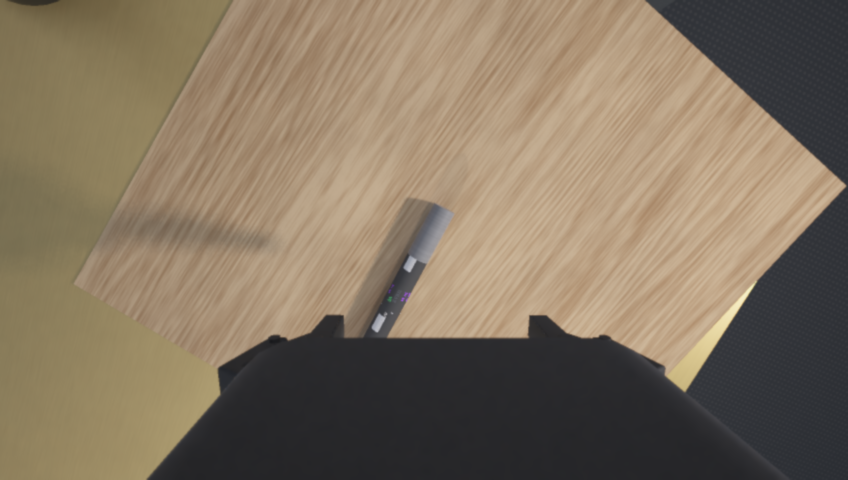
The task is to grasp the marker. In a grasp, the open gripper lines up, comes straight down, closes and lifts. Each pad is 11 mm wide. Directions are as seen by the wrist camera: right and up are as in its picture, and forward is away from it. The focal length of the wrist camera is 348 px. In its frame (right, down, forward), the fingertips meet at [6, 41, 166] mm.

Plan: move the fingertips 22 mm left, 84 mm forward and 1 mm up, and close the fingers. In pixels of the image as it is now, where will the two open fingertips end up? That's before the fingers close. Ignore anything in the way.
[339, 294] and [462, 294]

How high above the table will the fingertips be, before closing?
12 mm

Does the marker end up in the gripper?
No
